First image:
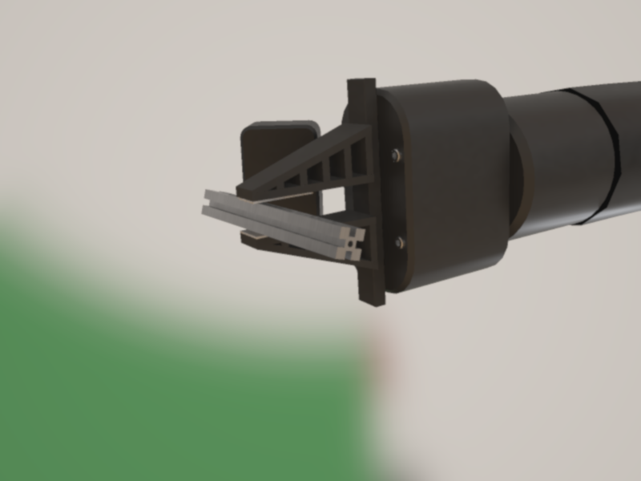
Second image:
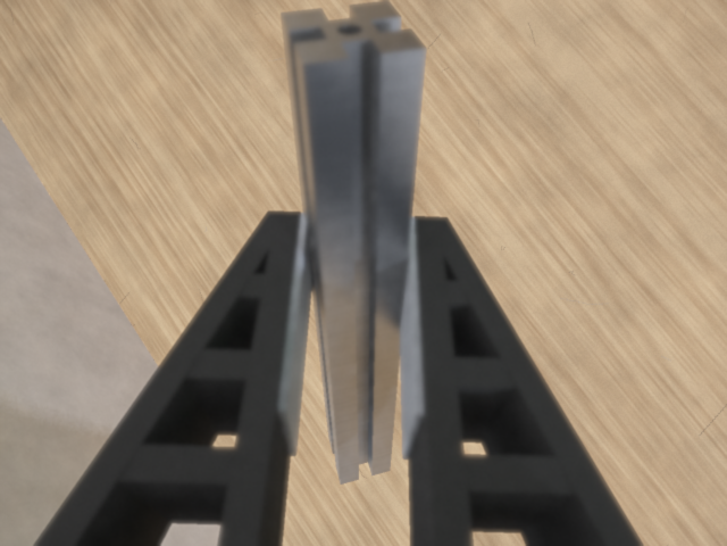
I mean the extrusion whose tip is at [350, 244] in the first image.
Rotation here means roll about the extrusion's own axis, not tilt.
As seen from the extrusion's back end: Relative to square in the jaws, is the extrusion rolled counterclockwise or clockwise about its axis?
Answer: counterclockwise
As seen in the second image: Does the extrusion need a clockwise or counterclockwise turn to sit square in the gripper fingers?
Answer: clockwise
